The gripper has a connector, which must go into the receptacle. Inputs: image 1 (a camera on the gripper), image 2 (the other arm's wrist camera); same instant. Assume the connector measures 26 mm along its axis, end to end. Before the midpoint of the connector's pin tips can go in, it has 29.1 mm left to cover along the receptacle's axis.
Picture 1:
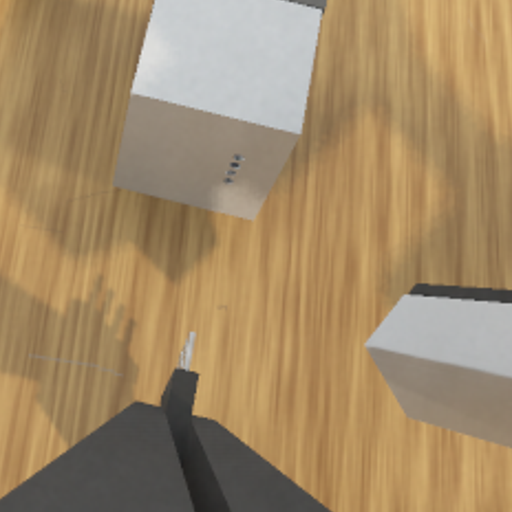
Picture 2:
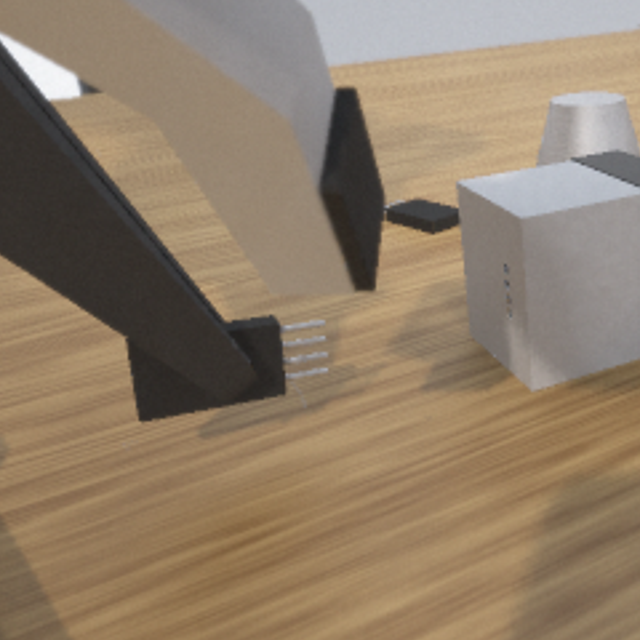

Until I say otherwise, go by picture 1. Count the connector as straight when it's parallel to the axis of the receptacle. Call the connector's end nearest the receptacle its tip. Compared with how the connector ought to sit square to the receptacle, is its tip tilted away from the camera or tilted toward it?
Away from the camera

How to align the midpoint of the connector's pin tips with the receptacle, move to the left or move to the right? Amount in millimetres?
Right, 1.5 mm

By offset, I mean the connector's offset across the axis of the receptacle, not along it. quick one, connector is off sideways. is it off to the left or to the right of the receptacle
to the left

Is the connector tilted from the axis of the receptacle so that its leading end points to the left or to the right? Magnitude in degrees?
Left, 0.6°

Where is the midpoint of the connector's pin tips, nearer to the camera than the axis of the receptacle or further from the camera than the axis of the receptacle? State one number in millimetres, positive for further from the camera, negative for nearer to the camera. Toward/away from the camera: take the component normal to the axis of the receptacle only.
2.2

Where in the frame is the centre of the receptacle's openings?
[233, 169]

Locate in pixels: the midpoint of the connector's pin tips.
[187, 343]

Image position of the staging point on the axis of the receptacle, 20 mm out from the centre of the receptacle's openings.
[210, 284]

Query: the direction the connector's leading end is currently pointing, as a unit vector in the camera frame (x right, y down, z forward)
[0.21, -0.86, 0.46]

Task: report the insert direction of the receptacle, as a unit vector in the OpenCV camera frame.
[0.22, -0.90, 0.38]

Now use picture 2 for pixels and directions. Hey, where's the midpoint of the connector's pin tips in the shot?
[326, 347]

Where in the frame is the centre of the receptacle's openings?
[507, 291]

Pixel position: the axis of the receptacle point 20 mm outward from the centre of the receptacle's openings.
[386, 320]

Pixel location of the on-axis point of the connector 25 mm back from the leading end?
[137, 379]

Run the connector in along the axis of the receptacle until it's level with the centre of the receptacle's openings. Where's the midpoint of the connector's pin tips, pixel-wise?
[505, 302]

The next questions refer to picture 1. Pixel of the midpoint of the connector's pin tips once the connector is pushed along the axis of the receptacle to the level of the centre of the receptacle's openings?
[222, 174]
